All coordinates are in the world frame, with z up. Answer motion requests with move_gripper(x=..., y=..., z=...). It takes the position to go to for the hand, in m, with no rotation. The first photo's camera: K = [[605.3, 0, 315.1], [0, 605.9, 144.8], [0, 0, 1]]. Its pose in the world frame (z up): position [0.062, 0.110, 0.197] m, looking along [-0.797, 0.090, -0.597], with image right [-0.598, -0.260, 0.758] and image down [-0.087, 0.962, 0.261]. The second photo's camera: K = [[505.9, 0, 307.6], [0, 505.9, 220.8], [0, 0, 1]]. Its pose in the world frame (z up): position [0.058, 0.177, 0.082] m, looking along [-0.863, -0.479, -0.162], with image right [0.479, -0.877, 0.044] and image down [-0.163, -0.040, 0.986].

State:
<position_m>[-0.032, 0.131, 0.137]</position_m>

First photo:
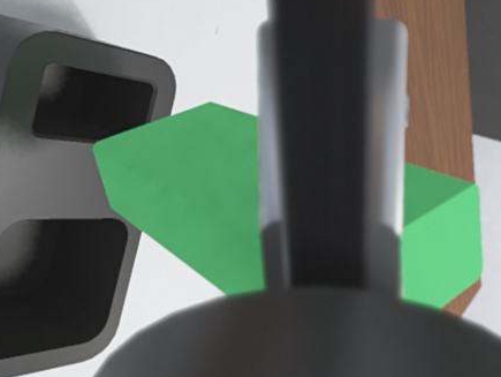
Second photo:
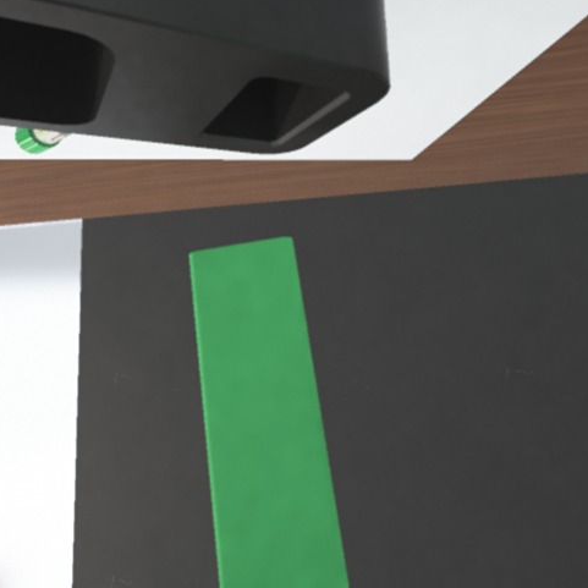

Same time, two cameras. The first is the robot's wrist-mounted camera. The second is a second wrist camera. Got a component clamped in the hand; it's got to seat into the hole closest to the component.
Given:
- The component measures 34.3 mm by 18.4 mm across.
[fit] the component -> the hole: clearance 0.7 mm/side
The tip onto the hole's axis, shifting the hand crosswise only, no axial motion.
move_gripper(x=-0.032, y=0.126, z=0.137)
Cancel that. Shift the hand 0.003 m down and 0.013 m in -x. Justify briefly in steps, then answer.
Now at [-0.032, 0.131, 0.137]
Move by [-0.013, 0.000, -0.003]
x: -0.032 - 0.013 = -0.045
y: 0.131 + 0.000 = 0.131
z: 0.137 - 0.003 = 0.134
Answer: move_gripper(x=-0.045, y=0.131, z=0.134)
